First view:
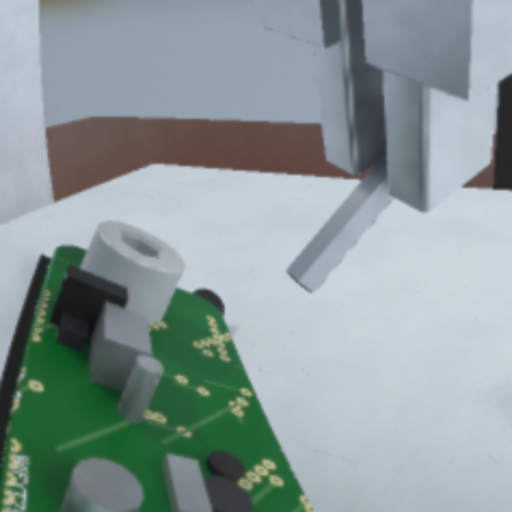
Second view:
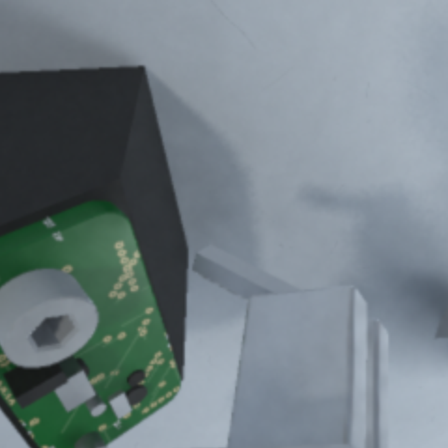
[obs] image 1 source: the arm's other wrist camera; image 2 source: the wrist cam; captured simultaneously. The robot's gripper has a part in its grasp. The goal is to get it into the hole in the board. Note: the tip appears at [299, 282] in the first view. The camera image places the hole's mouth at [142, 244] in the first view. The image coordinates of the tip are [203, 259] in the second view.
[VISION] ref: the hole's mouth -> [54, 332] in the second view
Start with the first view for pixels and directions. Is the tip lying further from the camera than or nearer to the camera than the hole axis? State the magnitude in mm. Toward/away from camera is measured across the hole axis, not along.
13 mm further

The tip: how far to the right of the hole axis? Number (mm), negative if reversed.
31

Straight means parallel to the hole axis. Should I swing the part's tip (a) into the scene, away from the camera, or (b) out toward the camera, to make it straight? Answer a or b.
a

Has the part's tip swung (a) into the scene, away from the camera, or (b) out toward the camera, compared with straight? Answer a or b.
b
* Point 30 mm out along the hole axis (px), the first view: [215, 96]
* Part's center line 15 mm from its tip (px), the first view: [345, 228]
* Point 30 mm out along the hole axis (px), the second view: [117, 432]
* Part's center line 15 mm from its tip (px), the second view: [251, 284]
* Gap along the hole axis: 4 mm
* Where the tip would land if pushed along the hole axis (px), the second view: [194, 250]
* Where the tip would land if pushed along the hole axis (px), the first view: [291, 299]
